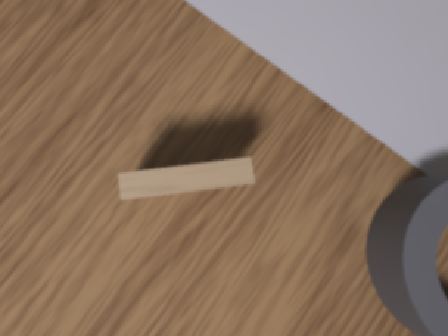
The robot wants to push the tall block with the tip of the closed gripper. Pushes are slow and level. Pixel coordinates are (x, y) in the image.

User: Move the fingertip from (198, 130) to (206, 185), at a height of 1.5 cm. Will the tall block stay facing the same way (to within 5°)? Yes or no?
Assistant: No
